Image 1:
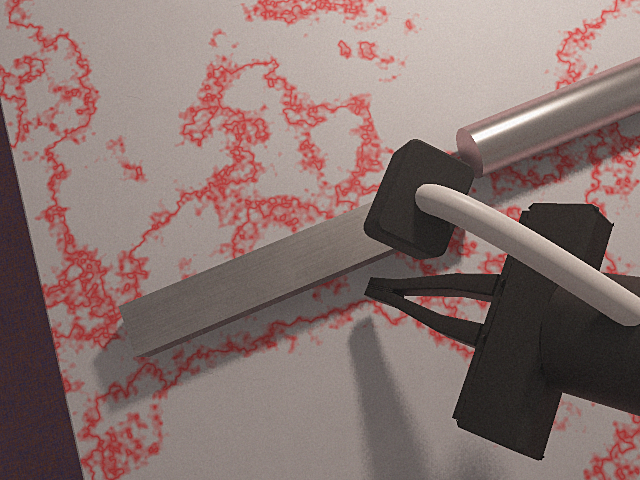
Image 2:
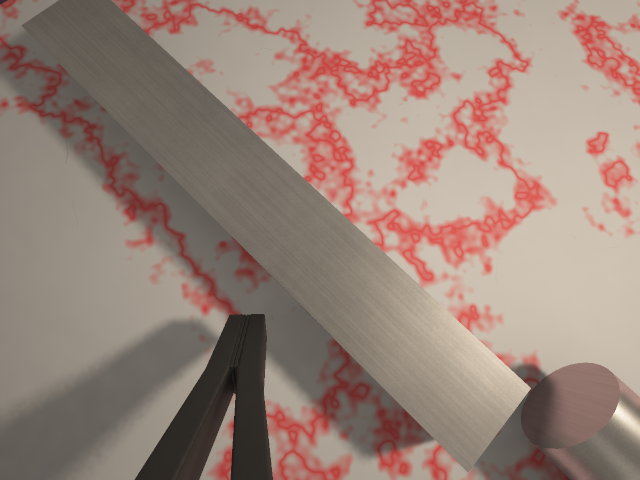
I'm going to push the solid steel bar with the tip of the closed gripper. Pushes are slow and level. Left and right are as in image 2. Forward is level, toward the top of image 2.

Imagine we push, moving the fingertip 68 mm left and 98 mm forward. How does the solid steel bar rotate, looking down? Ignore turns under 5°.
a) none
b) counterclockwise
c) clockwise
a

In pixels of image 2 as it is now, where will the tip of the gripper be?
[112, 110]
